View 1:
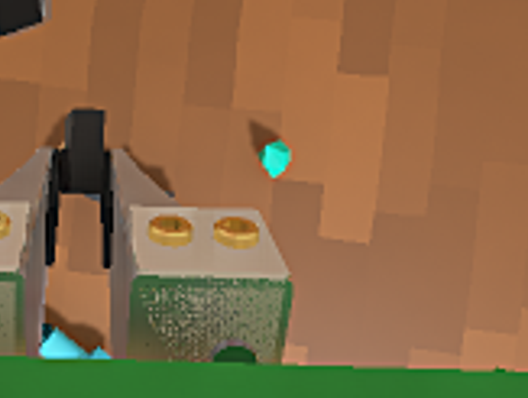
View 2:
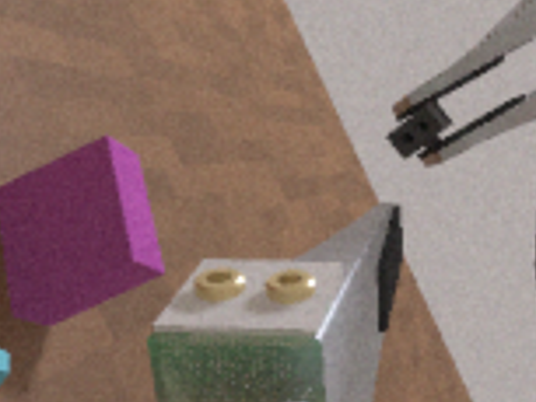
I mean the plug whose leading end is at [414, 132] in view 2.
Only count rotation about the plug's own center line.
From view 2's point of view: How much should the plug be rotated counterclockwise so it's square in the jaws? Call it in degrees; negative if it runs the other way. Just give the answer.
-8

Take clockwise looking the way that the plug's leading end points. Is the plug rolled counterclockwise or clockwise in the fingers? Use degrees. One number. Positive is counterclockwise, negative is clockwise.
-8

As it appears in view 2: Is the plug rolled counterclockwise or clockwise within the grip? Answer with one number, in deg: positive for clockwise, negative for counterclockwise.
-8
